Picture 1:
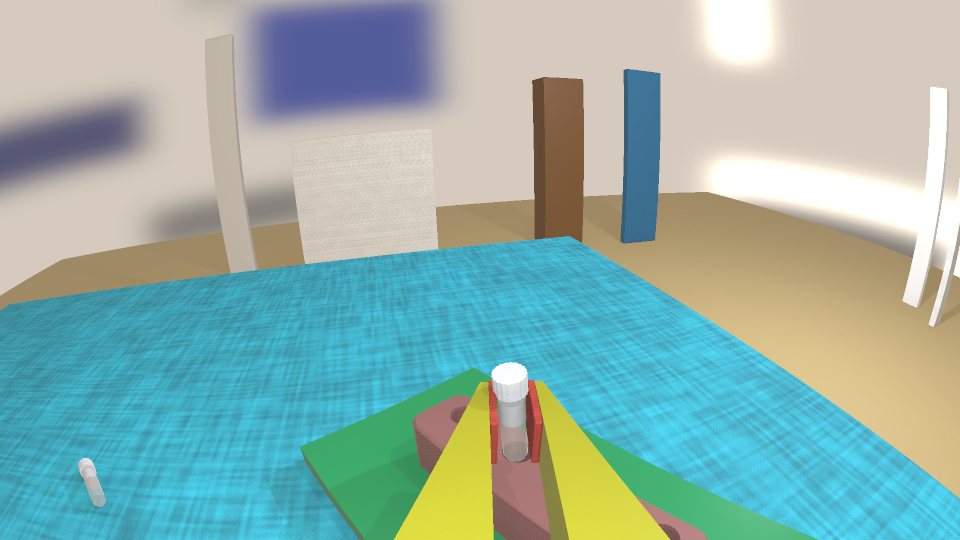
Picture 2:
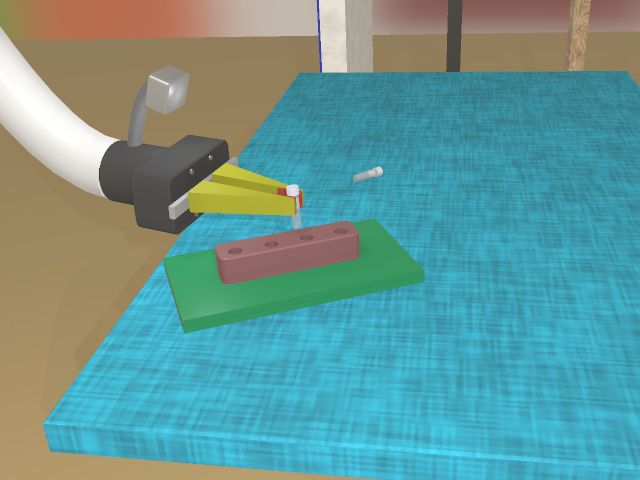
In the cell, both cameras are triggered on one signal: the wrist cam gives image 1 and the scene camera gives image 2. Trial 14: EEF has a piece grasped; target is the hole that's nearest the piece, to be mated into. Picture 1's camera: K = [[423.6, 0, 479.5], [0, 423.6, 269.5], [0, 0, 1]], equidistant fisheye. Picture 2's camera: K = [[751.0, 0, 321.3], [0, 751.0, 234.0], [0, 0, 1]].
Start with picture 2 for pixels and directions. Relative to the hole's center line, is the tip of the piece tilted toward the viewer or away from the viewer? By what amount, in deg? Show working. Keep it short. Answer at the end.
If it were straight, the piece would be seen about 64° from end-on
It's seen about 70° from end-on
Its rear end leans 70 - 64 = 6° away from the viewer, so its tip points toward the viewer
So: toward, 6°

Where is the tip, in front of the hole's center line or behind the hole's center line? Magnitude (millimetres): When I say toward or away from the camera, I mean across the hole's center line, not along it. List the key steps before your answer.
Picture 2: tip at (297, 226), hole at (306, 237)
Picture 1: tip at (515, 453), hole at (517, 451)
Let g be the gap along the axis, d the offset away from picture 2's camera, and s the offset to the right in picture 2
s ≈ -8.1 mm
In picture 2 it looks 10.3 mm out along the axis: 0.89 g + 0.45 d = 10.3
In picture 1 it looks -0.8 mm across the axis (right is positive): -0.86 d - 0.52 s = -0.8
Solving: g = 8.6 mm, d = 5.8 mm
So: behind, 5.8 mm

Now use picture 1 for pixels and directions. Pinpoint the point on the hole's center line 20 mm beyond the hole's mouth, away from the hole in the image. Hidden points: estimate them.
(518, 413)

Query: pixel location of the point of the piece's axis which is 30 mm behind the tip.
(511, 394)

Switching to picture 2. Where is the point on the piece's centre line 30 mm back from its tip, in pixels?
(293, 195)

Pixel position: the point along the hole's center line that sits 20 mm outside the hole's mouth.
(305, 217)

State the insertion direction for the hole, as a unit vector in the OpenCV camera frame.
[0.05, 0.89, 0.44]

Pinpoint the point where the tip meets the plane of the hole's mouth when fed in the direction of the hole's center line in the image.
(297, 235)

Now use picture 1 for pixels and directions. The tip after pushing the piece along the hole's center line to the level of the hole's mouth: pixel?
(515, 469)

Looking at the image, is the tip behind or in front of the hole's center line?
in front

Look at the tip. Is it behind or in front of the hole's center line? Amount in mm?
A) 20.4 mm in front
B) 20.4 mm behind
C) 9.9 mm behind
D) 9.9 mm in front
D
